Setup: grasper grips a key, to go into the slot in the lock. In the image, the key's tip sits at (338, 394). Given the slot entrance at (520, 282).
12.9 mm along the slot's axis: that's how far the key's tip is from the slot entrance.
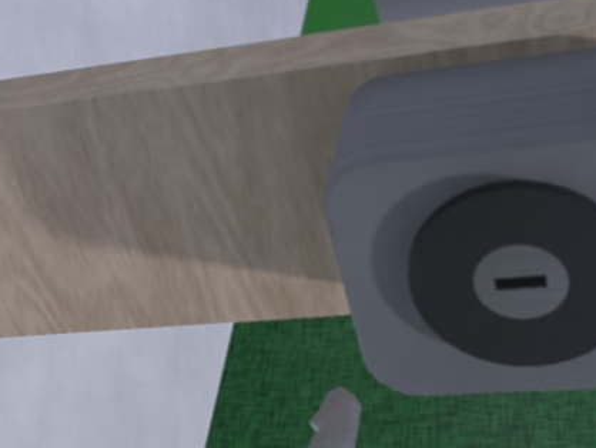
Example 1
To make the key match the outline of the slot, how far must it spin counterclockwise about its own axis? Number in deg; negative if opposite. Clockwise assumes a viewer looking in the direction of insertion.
-19

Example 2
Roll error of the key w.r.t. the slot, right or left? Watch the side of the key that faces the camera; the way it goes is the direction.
Left

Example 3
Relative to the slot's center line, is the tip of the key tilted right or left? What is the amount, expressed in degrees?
0°

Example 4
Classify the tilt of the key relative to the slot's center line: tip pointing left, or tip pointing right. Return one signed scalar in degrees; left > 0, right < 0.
0

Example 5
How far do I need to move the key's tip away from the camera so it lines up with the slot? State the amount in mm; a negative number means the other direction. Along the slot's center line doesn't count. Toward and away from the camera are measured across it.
-12.2

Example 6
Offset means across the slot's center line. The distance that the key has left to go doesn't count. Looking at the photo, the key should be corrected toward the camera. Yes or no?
Yes

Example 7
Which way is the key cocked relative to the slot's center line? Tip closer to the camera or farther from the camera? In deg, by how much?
Farther, 5°
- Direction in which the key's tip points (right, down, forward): [0.18, -0.41, 0.90]
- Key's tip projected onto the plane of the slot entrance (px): (349, 330)
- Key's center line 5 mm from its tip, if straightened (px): (333, 421)
